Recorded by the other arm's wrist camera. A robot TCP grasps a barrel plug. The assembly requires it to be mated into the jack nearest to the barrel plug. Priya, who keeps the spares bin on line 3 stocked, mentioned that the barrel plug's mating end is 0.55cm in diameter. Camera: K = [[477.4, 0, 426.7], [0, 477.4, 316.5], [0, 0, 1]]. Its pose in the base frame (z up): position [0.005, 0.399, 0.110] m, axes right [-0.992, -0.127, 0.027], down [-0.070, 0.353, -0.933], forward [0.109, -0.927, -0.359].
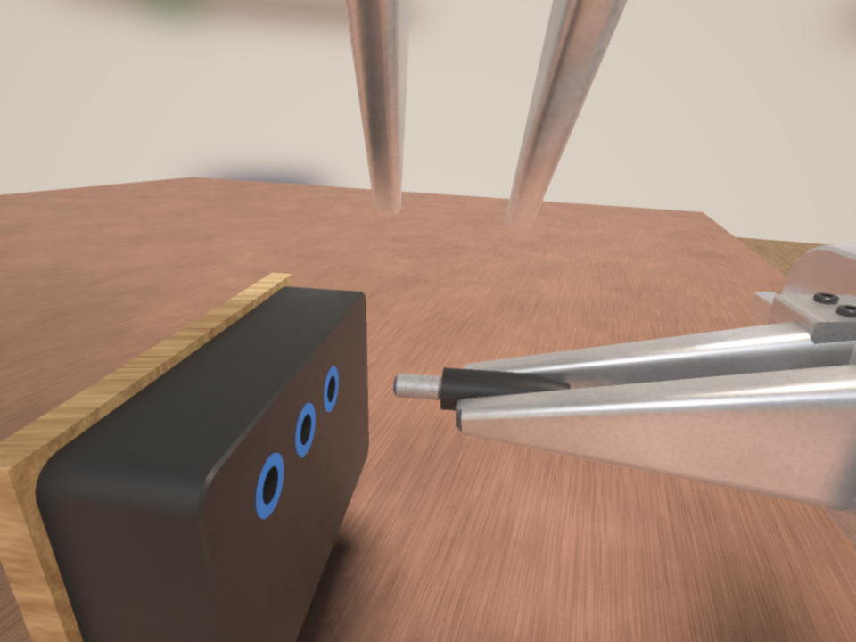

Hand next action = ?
Shift the barrel plug 2.2 mm toward the bottom of the picture and 2.4 mm toward the viewer. Then push it straight in.
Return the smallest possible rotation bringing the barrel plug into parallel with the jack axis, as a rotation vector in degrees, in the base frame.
[0, -1, 0]
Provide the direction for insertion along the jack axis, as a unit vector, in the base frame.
[1.00, 0.00, 0.00]
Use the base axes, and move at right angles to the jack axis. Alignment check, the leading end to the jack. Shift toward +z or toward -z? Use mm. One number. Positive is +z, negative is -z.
-0.7
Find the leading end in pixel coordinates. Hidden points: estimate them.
(394, 385)
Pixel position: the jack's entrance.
(331, 389)
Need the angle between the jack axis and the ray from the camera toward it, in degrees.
73°
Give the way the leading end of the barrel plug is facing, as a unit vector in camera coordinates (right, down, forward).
[-0.99, -0.05, 0.12]
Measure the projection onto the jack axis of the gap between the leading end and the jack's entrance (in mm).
14.0 mm
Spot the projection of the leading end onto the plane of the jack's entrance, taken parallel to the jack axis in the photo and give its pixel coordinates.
(335, 379)
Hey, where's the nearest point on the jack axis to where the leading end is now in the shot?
(392, 394)
